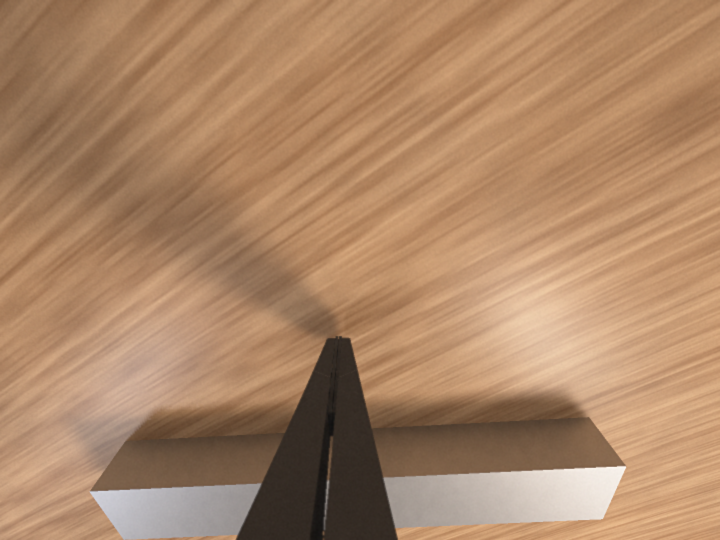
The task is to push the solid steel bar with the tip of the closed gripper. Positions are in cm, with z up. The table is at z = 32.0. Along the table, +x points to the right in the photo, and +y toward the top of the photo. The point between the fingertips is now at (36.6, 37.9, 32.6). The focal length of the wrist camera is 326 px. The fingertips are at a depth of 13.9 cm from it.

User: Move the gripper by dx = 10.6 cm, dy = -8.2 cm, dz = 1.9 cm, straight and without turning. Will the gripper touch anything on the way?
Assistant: Yes

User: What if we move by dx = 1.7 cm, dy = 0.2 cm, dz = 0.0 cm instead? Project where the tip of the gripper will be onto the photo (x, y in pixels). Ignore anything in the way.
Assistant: (378, 341)
